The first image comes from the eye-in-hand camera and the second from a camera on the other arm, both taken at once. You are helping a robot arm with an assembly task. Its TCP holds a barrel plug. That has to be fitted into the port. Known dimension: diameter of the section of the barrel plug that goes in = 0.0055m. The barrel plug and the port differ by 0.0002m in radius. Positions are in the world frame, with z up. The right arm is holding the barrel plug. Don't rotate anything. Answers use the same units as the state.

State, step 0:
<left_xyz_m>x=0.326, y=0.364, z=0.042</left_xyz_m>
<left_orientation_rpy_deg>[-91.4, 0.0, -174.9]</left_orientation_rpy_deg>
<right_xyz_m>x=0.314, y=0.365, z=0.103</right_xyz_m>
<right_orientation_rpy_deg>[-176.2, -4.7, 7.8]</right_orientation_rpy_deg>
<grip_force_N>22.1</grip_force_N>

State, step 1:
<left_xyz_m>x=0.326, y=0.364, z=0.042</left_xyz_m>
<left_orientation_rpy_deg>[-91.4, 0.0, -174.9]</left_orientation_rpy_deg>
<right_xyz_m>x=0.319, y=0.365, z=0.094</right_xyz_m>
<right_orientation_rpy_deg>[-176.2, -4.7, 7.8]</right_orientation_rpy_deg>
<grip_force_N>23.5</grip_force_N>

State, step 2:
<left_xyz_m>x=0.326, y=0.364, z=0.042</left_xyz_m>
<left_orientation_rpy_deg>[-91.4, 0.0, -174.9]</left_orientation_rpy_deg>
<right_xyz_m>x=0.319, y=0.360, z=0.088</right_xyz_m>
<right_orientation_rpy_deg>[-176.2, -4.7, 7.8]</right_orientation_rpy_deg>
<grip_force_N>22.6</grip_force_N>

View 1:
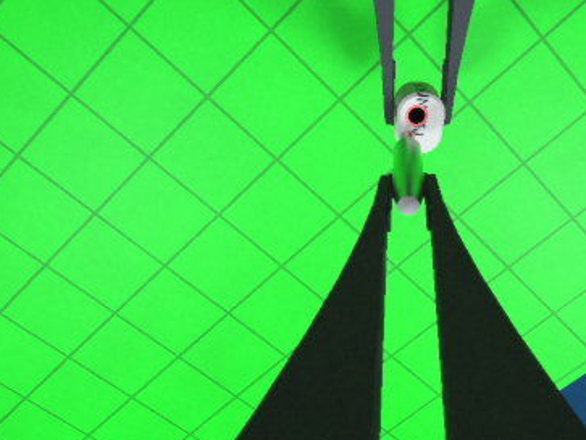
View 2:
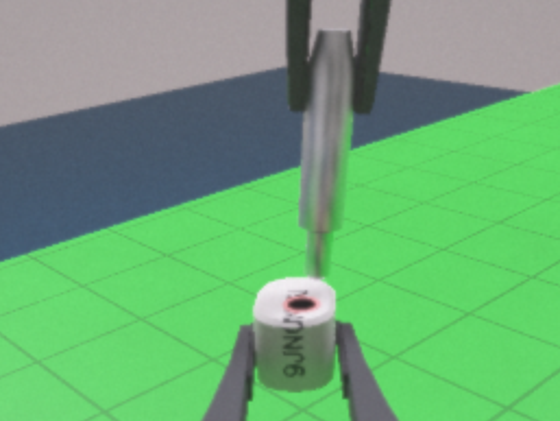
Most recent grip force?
22.6 N
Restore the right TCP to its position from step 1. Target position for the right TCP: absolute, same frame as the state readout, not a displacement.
x=0.319, y=0.365, z=0.094
